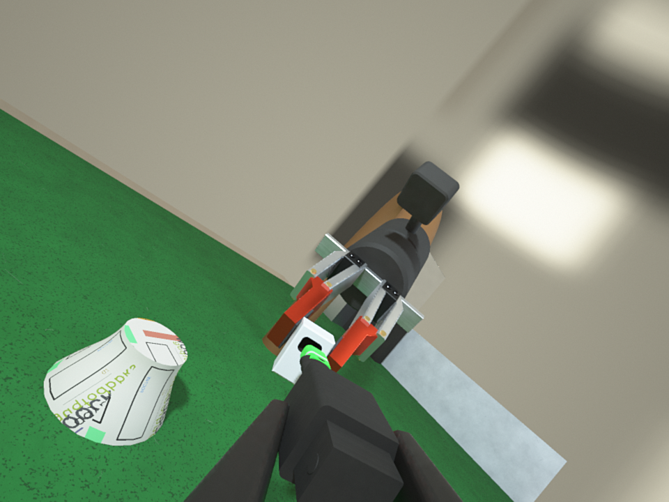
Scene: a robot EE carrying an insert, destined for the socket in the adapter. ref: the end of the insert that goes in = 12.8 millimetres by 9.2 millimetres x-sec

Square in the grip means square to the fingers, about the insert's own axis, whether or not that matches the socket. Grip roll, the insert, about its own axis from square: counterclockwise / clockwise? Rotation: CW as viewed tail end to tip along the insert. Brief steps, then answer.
Across its tip, its midline runs from [308, 362] to [317, 349]
Square in the fingers, that would run from [310, 363] to [314, 348]
So it's rolled about 20° clockwise
Answer: Clockwise
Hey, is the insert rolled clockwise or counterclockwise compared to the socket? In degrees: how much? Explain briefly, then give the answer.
Across its tip, its midline runs from [308, 362] to [317, 349]
Matched to the socket, that would run from [308, 362] to [317, 349]
So it's rolled about 0°
Answer: 0°
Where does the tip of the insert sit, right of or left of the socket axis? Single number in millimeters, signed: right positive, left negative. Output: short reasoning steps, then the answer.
Tip at [312, 355], socket at [309, 347]
Gap along the axis ≈ 14.9 mm
Pushed straight in, it lands at [312, 346]
Its miss has a component of 2.5 px right
Scale that way ≈ 1.76 px/mm
Offset = 2.5 / 1.76 = 1.4 mm
Answer: 1.4
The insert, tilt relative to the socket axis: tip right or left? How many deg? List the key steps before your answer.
Tip at [312, 355]
50 mm back along its center line: [328, 410]
If it were straight, that would be at [314, 404]
The difference has a component of 13.5 px right
At about 2.68 px/mm, that's 13.5 / 2.68 = 5.0 mm
Its tail end leans asin(5.0 / 50) = 6° that way, so its tip points left
Answer: Left, 6°
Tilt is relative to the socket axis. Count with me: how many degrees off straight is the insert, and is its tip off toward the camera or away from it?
3 degrees, toward the camera.
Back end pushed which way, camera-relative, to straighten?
Toward the camera.
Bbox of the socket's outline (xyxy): [297, 336, 321, 358]
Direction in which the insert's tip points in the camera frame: [-0.18, -0.10, 0.98]
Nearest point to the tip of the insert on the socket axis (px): [310, 357]
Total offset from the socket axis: 1.6 mm
